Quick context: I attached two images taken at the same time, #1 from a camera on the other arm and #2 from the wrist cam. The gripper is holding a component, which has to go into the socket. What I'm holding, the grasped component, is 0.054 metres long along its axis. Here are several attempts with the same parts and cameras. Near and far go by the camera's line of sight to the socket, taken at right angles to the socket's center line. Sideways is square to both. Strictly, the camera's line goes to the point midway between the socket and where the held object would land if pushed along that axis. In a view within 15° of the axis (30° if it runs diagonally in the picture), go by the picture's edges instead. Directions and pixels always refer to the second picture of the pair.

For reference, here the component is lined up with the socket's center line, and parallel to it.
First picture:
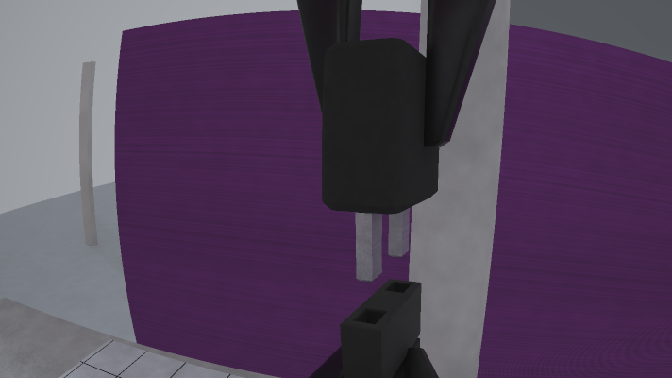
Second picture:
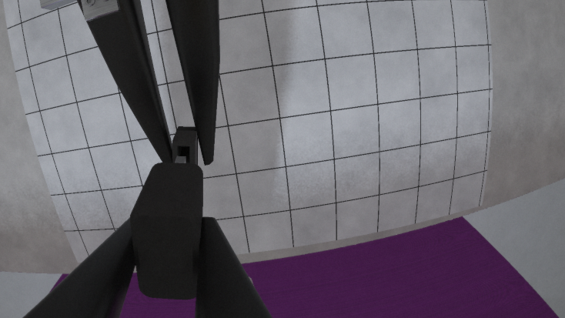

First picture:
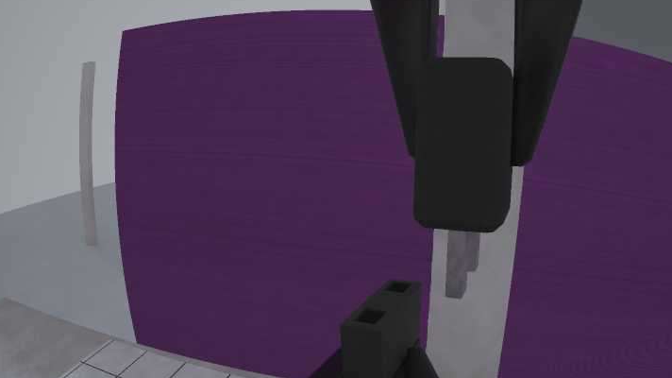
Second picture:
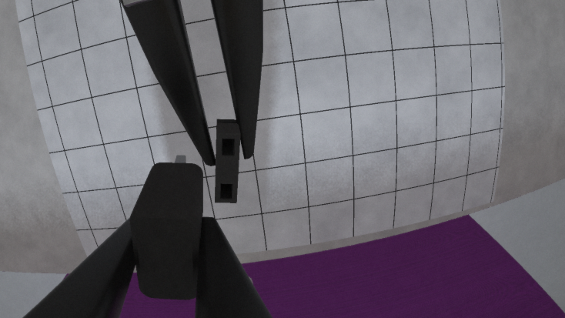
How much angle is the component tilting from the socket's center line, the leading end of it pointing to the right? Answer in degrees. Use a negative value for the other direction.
0
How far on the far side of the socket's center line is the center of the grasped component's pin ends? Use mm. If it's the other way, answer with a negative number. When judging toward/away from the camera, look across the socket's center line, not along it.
5.9
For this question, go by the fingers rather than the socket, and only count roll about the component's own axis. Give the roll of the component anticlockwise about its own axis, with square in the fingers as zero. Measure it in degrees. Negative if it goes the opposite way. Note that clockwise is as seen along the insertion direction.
0
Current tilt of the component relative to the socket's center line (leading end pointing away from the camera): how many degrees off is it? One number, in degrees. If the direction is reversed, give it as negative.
-1
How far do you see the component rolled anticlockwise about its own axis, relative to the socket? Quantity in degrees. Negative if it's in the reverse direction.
0
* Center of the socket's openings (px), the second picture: (227,170)
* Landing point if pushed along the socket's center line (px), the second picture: (183,178)

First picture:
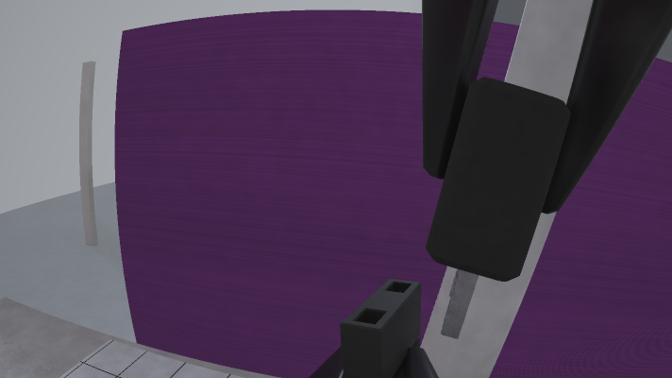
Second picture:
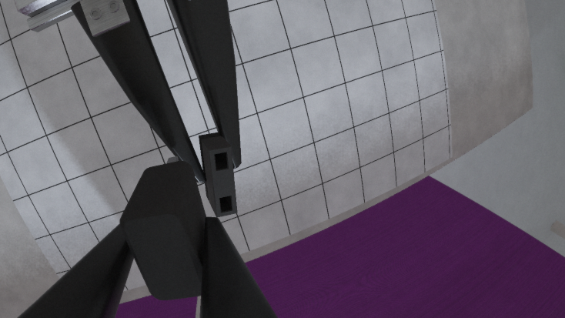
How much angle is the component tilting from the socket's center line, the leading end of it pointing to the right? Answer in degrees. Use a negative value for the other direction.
13
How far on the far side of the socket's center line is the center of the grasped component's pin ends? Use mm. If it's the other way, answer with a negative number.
-8.7
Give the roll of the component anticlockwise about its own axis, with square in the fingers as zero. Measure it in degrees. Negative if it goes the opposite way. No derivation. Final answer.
14
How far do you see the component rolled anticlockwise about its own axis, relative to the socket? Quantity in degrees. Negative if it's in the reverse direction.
7
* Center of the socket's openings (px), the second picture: (223,183)
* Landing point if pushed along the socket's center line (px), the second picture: (181,184)

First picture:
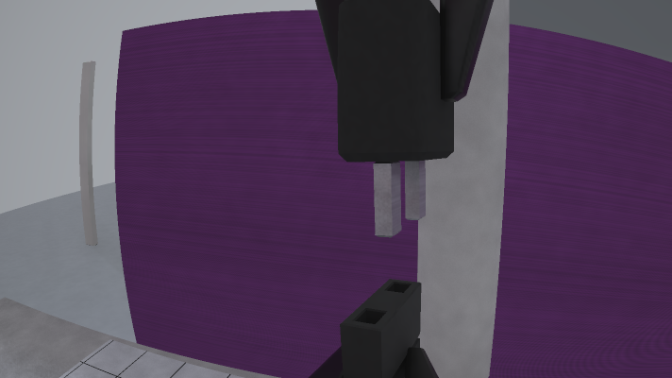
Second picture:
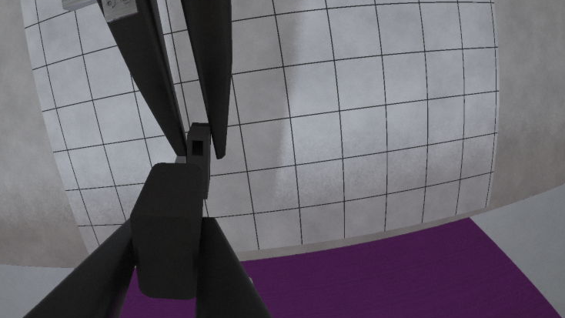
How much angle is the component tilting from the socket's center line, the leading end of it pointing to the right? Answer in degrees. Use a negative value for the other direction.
-2
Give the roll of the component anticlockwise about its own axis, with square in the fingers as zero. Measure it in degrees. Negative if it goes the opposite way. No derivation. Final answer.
0
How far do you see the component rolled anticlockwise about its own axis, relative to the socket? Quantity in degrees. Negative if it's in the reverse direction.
0
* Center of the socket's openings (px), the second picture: (197,168)
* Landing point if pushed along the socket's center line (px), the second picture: (187,167)
